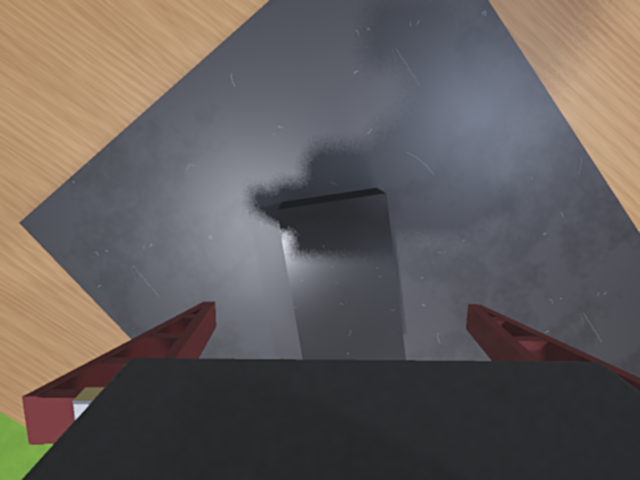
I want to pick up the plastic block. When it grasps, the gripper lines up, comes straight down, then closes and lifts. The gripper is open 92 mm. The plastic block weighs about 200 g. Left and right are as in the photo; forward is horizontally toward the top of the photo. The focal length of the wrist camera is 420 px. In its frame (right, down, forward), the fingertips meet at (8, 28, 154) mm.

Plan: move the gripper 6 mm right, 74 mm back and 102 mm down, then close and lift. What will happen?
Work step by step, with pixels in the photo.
Open fingertips: (268, 363) and (412, 364)
Their height above the table: 15 mm
Way in: clear.
The fingers overlap it by 23 mm from their tips.
They meet a corner or a slope.
That's too steep for friction to hold.
Answer: It slips out as the fingers close.
